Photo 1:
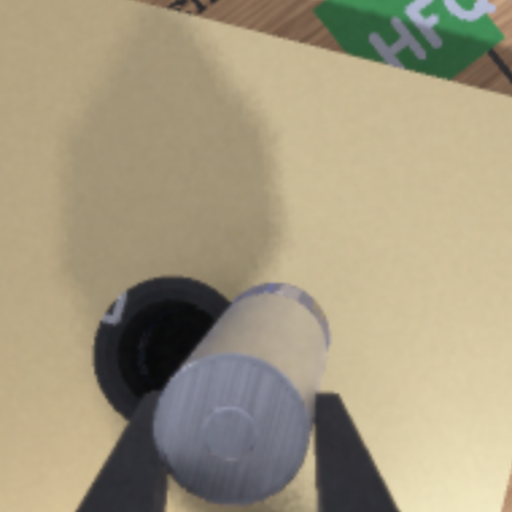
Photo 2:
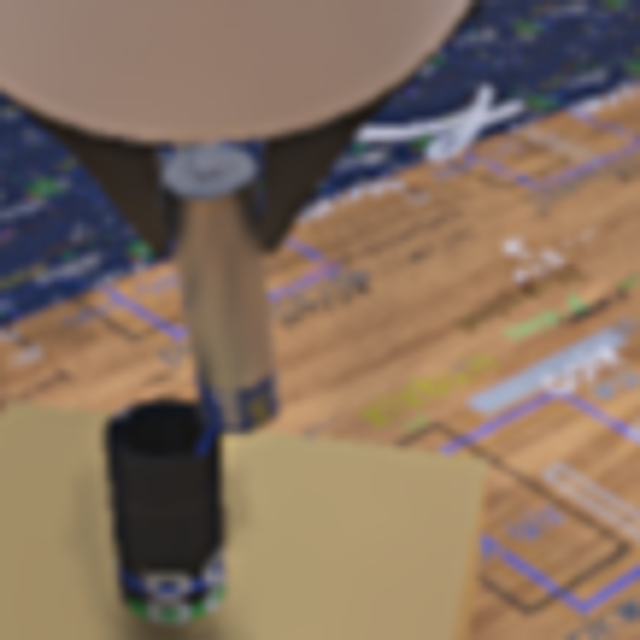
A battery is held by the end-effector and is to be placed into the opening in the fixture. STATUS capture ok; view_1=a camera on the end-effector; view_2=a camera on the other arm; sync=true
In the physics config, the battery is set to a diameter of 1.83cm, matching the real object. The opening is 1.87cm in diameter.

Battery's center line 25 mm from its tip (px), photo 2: x=229, y=322
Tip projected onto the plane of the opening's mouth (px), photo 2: x=240, y=418
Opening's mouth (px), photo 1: x=170, y=354
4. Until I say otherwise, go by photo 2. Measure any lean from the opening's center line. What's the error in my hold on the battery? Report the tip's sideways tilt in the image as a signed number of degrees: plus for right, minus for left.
4°
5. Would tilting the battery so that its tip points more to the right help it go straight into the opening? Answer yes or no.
no
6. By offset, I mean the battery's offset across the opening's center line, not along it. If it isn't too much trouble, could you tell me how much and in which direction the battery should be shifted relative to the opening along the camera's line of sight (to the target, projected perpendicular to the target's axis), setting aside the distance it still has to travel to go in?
2.3 mm toward the camera
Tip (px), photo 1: x=275, y=336
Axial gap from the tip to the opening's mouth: 3.2 mm
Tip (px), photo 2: x=240, y=406
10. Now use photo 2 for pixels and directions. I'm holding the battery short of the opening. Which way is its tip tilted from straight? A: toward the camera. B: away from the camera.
B
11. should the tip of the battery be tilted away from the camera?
no
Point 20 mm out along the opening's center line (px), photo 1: x=158, y=354
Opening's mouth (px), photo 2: x=161, y=428
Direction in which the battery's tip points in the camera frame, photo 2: [0.18, 0.67, 0.72]
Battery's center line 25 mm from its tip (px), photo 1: x=261, y=365
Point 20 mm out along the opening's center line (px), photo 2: x=156, y=352
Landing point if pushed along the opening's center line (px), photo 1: x=275, y=336
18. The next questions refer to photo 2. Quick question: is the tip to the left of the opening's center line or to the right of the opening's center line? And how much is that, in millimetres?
Right, 17.8 mm
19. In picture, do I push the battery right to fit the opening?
No
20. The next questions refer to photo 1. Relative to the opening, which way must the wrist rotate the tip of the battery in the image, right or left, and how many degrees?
Left, 4 degrees
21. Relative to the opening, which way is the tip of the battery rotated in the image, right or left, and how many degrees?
Right, 4 degrees
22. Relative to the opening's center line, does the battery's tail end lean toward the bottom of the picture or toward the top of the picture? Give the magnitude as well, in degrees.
Down, 11°
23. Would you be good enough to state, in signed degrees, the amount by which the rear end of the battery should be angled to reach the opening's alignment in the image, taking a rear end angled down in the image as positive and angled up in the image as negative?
-11°
